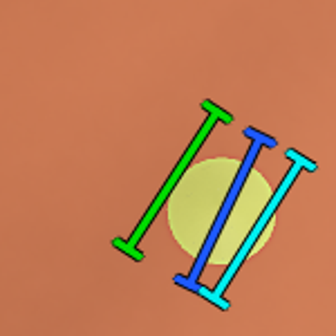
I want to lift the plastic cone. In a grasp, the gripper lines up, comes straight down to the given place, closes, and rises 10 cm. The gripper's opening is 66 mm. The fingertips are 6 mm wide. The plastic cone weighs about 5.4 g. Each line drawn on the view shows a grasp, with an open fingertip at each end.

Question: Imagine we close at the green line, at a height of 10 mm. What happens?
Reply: The fingers miss it, and close on air.
